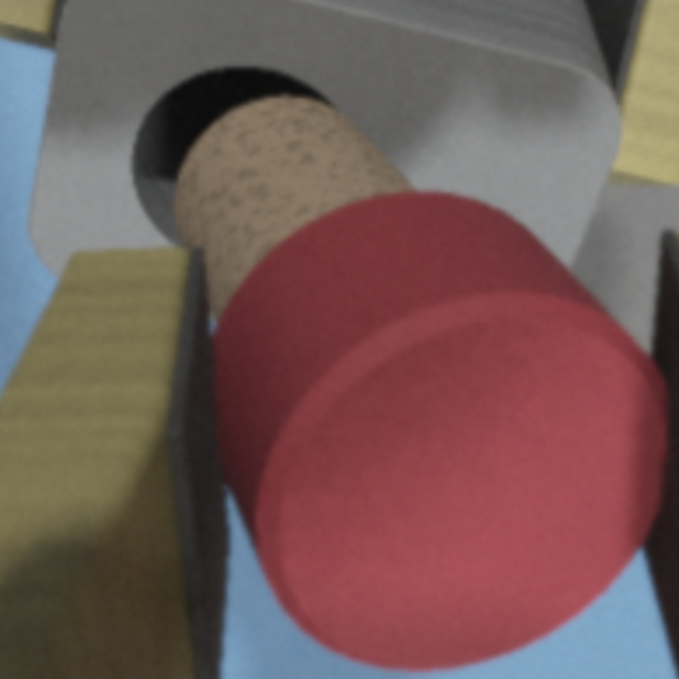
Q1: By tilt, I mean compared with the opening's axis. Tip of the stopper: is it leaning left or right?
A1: Left.
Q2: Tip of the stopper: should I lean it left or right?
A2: Right.
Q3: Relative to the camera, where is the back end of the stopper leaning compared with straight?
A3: Toward the camera
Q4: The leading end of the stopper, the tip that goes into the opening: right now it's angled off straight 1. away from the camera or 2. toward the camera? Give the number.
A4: 1
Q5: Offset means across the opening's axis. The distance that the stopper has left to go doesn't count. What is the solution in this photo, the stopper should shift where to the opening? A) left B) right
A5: A
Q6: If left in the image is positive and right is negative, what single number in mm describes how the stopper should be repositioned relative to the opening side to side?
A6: +2.7 mm
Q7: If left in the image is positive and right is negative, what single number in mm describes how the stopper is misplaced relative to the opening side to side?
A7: -2.7 mm
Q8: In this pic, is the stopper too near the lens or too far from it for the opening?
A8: Too far
